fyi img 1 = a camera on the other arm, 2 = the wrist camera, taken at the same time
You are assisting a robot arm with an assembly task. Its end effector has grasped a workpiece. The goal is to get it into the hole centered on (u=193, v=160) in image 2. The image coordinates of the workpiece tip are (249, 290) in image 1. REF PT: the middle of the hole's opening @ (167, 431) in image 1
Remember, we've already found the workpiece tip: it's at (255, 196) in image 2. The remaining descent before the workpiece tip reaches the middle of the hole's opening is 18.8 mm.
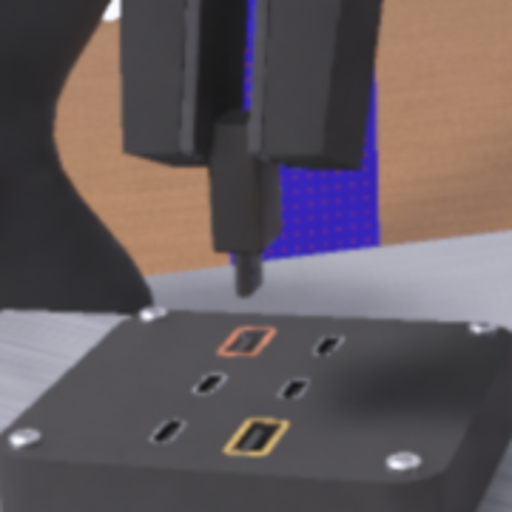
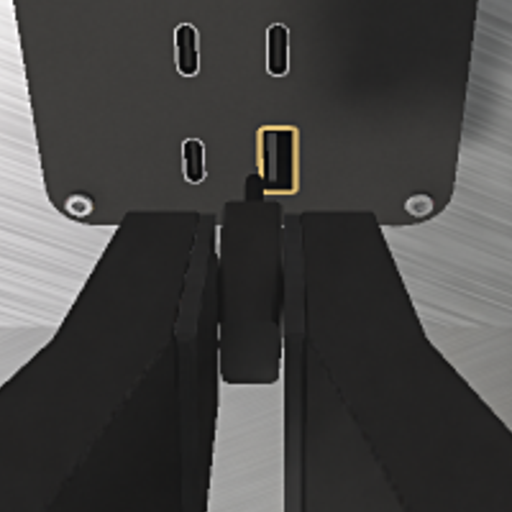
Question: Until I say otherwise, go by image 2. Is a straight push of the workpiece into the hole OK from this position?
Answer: Not yet. Move the workpiece 9 mm left and 11 mm away from the camera. Then push it straight in.

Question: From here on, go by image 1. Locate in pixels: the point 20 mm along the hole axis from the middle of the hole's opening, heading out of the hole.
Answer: (160, 299)

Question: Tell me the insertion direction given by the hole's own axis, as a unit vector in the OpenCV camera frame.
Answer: [0.07, 0.93, 0.35]

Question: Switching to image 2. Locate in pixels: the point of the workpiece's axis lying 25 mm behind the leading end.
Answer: (249, 351)

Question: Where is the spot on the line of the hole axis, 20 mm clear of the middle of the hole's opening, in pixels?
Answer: (181, 254)

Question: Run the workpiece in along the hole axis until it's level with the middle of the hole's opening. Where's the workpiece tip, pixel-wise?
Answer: (258, 111)

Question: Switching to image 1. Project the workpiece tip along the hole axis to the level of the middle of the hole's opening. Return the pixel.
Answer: (254, 412)
